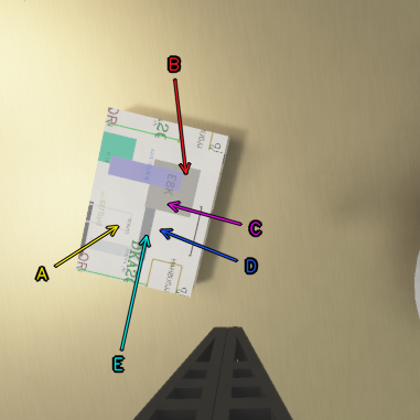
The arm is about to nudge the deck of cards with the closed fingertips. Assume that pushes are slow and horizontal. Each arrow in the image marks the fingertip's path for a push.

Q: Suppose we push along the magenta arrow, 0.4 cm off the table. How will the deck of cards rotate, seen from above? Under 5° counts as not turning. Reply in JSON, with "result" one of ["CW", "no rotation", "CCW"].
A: {"result": "no rotation"}
